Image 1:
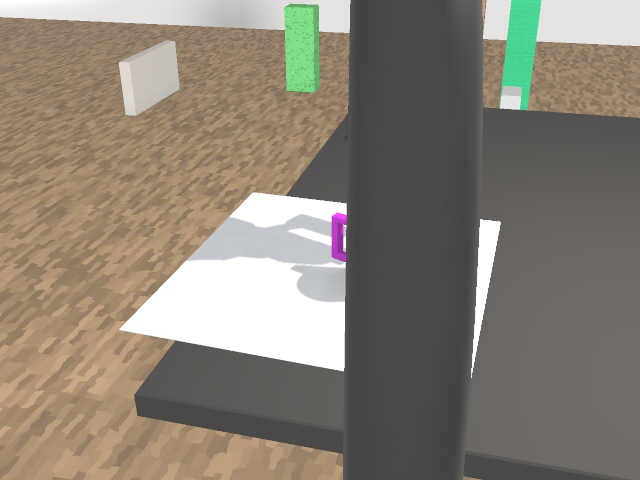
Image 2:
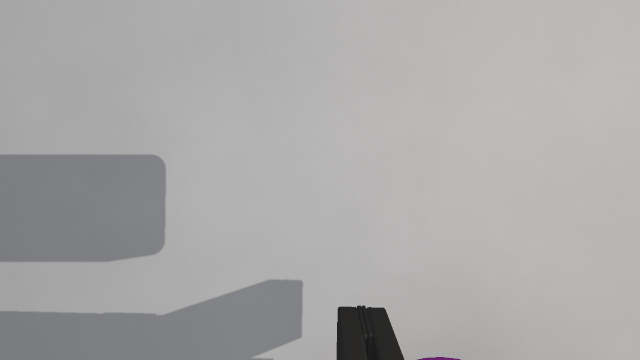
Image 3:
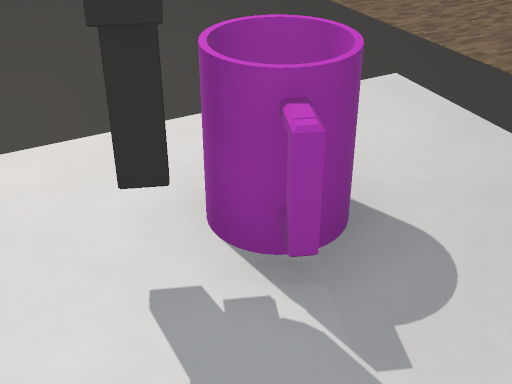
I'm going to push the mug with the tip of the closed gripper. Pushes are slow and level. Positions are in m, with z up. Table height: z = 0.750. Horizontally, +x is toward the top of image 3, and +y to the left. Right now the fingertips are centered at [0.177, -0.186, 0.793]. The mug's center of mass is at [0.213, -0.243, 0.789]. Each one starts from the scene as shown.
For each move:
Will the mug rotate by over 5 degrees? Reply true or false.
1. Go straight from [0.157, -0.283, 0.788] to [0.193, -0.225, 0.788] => true
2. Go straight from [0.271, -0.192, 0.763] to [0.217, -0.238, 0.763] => false
